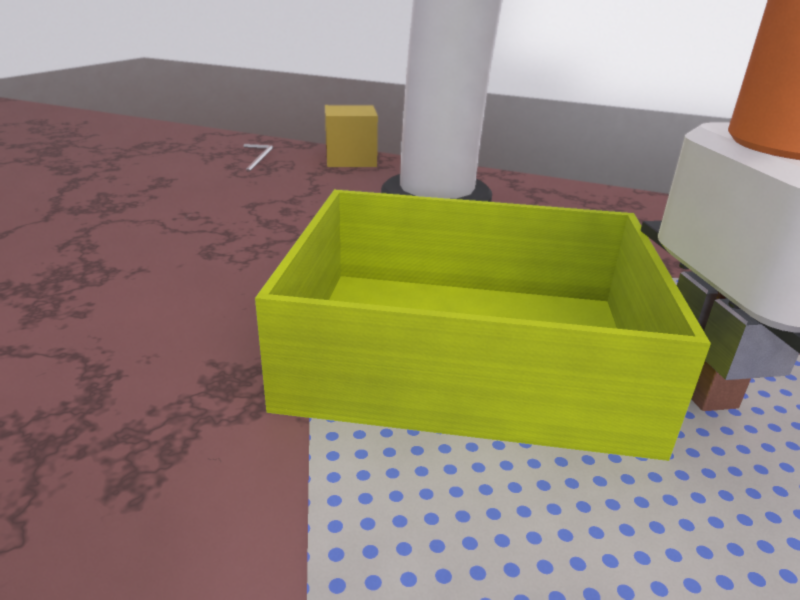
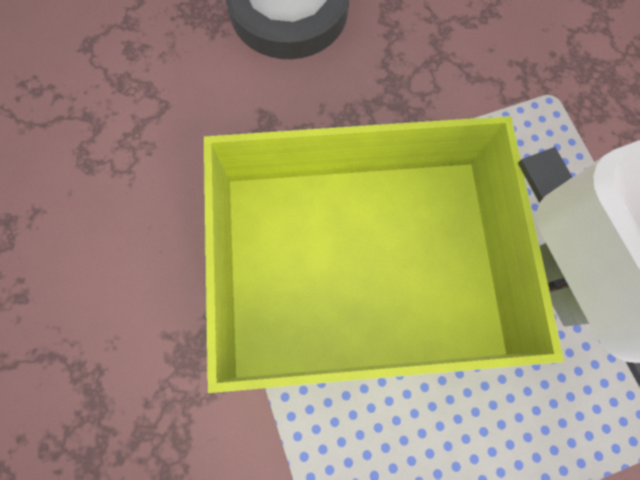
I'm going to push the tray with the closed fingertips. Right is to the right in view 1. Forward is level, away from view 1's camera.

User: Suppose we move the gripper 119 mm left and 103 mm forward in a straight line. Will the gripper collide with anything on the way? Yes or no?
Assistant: Yes
